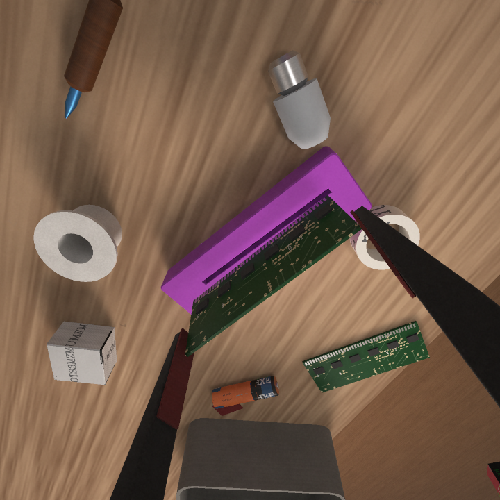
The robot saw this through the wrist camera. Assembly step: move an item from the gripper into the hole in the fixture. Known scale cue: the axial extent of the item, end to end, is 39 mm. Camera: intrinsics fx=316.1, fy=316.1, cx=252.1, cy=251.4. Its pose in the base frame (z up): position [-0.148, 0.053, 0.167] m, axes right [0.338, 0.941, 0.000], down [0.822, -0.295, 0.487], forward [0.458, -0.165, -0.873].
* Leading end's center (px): [257, 251]
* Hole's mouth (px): [261, 240]
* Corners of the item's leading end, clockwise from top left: [196, 298], [323, 197], [325, 200], [198, 300]
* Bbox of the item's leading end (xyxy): [196, 197, 325, 300]
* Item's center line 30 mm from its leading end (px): [264, 285]
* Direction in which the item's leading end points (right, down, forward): [-0.08, -0.44, 0.89]
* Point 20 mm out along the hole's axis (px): [263, 259]
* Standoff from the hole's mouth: 15.3 mm
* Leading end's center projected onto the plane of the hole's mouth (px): [256, 237]

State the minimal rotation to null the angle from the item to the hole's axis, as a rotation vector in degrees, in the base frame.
[5, 1, 0]

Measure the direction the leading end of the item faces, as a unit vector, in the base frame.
[0.02, -0.09, -1.00]

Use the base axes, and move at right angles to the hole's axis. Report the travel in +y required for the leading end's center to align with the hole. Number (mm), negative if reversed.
2.0

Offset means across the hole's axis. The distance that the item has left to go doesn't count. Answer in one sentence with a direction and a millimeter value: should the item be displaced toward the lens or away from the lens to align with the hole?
It should be displaced 1.7 mm away from the lens.

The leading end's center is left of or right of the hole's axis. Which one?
Left

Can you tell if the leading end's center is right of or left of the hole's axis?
Left

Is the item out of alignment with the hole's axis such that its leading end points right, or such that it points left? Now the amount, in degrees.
Left, 5 degrees

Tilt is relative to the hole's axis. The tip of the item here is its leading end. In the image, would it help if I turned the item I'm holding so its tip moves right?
Yes

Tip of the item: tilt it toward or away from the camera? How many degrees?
Toward, 3°

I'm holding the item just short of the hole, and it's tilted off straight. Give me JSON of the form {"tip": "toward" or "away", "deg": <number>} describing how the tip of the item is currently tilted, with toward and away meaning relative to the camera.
{"tip": "away", "deg": 3}
